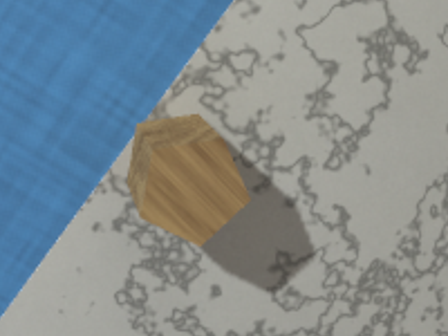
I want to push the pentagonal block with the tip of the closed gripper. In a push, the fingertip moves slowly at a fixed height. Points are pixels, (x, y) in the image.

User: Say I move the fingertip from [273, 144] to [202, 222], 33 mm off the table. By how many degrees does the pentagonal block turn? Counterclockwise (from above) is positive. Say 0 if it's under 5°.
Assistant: -44
